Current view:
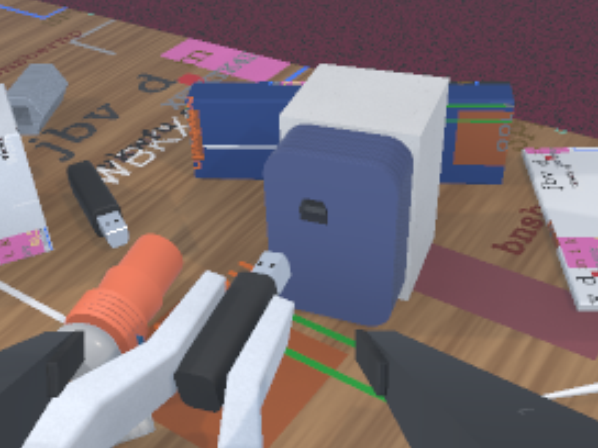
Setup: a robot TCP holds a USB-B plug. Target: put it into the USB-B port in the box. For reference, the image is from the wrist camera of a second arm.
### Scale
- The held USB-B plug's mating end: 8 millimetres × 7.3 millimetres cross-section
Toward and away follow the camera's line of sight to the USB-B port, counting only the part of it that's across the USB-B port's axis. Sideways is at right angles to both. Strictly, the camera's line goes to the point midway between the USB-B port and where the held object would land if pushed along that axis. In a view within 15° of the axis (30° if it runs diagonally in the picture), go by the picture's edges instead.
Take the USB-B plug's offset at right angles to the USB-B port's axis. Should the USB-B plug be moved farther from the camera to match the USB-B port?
No

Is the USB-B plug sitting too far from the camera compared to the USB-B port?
Yes

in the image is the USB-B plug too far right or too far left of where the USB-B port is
too far left

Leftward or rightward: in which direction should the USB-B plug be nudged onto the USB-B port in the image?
Rightward

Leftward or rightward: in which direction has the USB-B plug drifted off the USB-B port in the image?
Leftward
